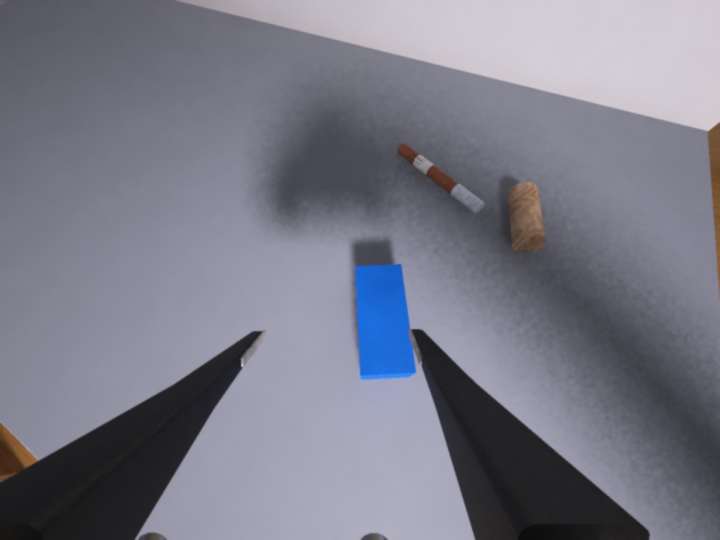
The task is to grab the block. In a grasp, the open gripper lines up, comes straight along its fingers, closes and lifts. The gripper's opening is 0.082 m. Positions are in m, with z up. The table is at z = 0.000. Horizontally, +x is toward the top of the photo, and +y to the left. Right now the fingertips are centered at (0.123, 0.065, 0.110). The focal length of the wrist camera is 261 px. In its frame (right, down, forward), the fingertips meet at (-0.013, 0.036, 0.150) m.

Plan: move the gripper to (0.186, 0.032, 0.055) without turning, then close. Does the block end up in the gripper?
No

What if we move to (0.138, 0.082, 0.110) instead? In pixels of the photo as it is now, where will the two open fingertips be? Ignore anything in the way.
(242, 309) and (378, 307)

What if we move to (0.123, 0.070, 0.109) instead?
(259, 334) and (401, 332)

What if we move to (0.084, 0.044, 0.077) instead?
(308, 409) and (441, 408)

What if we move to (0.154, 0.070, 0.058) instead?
(288, 310) and (390, 309)
